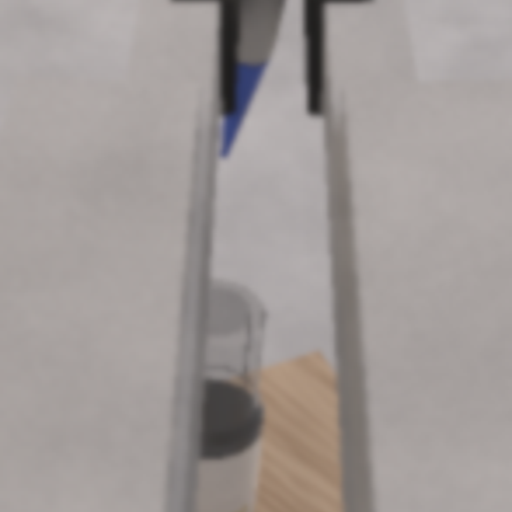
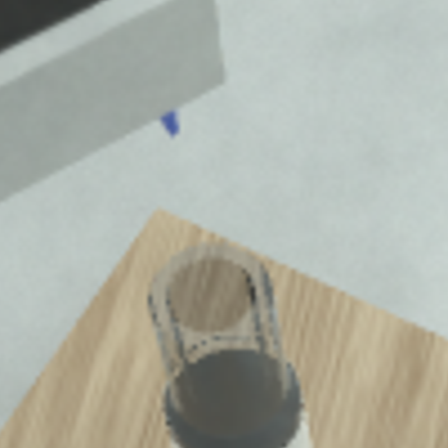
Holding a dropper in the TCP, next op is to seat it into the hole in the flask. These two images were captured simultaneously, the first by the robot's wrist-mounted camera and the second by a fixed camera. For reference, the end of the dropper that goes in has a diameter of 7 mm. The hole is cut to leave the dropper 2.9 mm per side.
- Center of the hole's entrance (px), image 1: (216, 311)
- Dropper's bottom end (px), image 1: (224, 155)
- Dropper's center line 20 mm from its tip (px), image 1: (244, 70)
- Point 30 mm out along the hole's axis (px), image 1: (224, 193)
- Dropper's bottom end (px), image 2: (173, 131)
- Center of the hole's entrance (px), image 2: (210, 294)
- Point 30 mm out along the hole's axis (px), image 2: (184, 172)
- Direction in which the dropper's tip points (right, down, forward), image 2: [0.03, 0.27, 0.96]
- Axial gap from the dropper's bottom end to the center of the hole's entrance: 38.6 mm
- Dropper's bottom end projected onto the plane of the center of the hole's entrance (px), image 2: (207, 292)
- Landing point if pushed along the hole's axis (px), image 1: (213, 311)
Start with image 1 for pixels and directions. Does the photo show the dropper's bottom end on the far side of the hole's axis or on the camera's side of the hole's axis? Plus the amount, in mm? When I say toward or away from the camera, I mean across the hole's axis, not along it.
0.1 mm to the camera's side
